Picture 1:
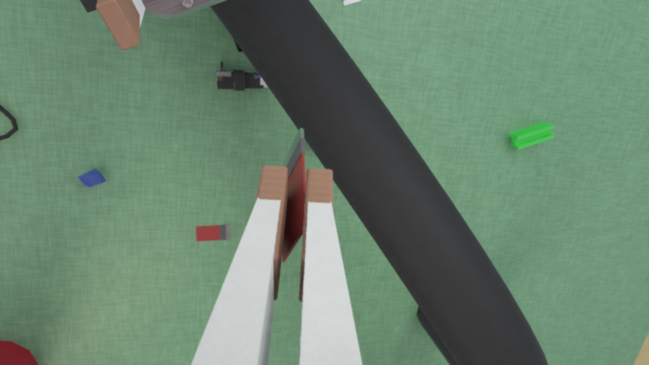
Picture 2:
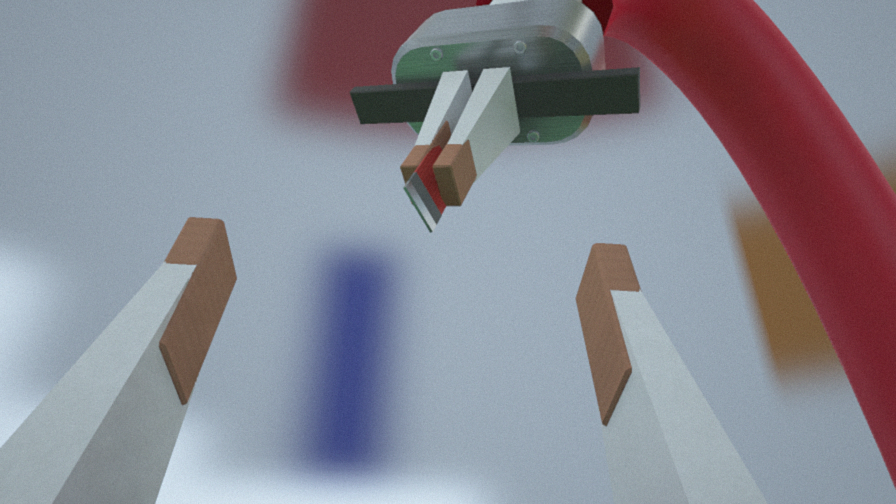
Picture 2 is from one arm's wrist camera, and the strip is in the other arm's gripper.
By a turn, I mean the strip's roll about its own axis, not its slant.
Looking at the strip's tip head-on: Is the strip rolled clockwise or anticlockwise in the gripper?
Anticlockwise
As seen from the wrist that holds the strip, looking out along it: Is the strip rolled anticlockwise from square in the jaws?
No
